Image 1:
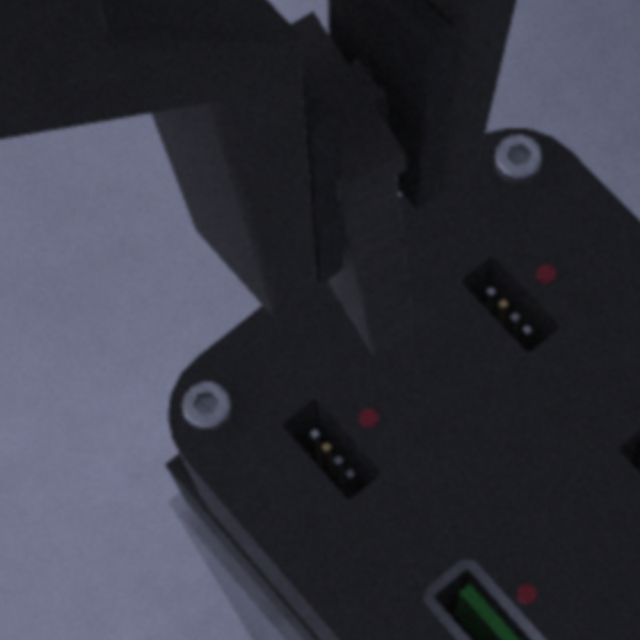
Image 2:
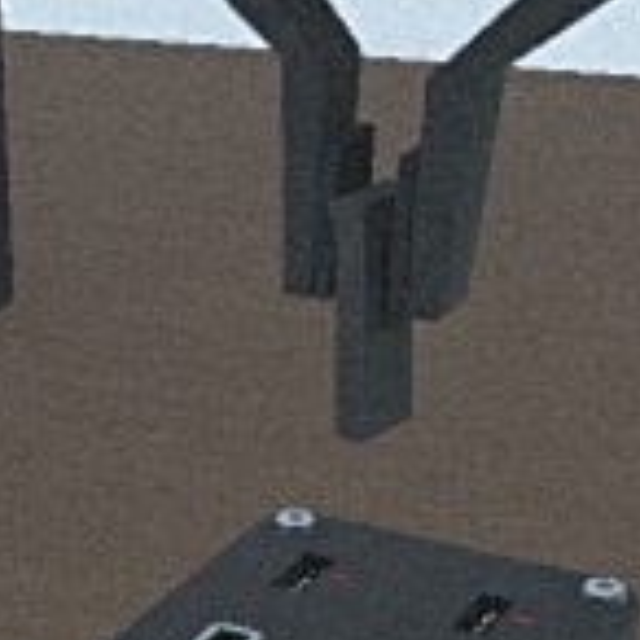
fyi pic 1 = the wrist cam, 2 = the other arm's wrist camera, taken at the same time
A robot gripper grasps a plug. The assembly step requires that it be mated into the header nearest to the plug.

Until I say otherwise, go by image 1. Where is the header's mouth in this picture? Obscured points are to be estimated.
(331, 448)

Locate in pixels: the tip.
(365, 296)

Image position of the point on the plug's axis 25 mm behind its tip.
(334, 139)

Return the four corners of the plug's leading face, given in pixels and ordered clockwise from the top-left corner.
(314, 260), (356, 236), (416, 332), (373, 357)

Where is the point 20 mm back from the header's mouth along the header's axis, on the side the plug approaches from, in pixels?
(320, 373)

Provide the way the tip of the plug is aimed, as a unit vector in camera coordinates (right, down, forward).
[0.10, 0.17, 0.98]

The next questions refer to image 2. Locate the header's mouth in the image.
(303, 572)

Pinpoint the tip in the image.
(373, 429)

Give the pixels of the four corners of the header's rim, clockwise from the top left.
(268, 585), (305, 552), (337, 559), (301, 592)

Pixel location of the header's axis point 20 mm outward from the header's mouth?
(309, 432)

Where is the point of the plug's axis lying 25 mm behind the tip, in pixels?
(375, 231)

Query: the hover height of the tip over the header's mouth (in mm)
21 mm

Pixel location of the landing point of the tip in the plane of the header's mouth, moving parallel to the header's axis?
(364, 576)

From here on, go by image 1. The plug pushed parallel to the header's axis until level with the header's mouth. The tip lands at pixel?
(369, 386)

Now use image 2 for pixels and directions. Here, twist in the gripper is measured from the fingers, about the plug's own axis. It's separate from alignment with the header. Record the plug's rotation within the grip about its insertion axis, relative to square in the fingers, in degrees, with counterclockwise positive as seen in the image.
-11°

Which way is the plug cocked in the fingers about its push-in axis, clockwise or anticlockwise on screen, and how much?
clockwise, 11°

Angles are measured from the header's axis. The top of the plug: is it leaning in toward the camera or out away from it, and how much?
Out away from the camera, 3 degrees

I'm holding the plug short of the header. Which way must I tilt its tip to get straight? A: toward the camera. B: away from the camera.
B

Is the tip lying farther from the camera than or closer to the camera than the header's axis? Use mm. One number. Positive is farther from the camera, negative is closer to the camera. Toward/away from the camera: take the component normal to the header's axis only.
-1

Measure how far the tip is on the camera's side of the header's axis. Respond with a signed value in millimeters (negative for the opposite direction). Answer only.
1

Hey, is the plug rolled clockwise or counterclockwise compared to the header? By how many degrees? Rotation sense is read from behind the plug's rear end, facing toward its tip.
Clockwise, 11 deg

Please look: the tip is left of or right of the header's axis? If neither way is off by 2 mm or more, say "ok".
Right

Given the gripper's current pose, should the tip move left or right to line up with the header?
Left

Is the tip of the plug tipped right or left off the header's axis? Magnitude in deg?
Right, 3 deg

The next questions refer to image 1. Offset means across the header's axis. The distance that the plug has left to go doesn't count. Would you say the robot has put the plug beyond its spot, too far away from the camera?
Yes

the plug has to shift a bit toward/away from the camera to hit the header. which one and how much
toward, 7 mm
